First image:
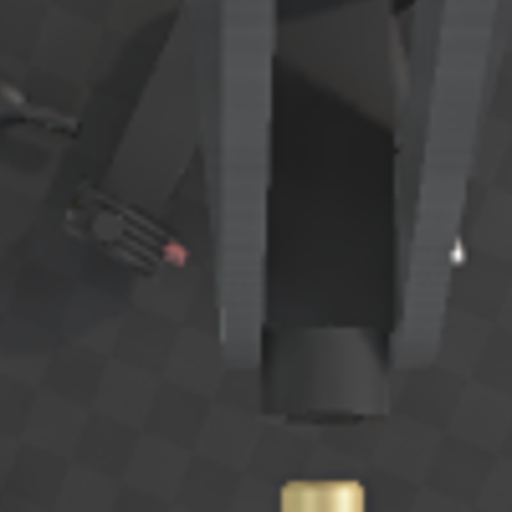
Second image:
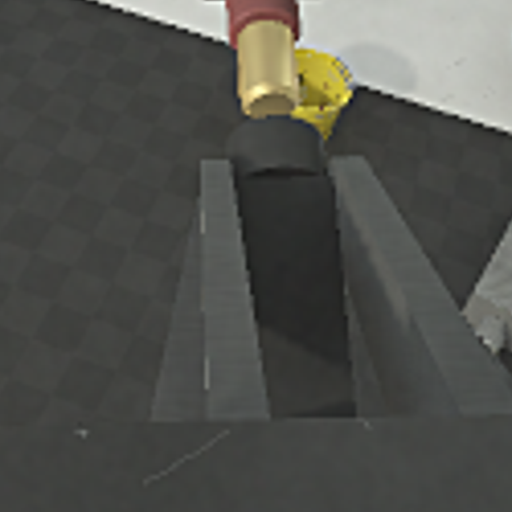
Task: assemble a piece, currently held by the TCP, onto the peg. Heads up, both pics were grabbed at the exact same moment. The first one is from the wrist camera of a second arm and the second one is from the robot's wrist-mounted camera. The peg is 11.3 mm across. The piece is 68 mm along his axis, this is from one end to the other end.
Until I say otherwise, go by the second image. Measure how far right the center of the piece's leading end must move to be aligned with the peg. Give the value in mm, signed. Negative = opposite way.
0
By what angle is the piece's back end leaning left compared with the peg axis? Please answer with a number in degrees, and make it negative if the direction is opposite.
0
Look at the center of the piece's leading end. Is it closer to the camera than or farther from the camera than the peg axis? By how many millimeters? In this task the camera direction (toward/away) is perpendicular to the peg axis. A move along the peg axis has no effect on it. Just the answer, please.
0 mm
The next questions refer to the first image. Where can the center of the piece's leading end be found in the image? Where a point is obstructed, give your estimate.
(323, 419)
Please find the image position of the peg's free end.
(322, 480)
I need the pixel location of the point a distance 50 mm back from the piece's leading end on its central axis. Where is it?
(327, 37)
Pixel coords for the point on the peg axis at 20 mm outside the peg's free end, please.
(324, 332)
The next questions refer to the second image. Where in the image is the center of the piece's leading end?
(274, 142)
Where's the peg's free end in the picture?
(271, 107)
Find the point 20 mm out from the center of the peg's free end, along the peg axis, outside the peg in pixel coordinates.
(279, 196)
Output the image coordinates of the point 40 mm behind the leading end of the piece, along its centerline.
(293, 349)
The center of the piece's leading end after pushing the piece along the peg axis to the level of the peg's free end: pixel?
(271, 107)
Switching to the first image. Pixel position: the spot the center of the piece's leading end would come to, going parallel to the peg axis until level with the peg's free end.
(322, 480)
